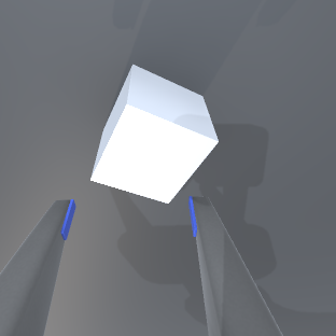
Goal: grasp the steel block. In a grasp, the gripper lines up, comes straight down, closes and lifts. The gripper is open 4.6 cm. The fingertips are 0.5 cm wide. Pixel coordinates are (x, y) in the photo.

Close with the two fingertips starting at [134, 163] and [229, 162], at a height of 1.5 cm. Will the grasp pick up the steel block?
No
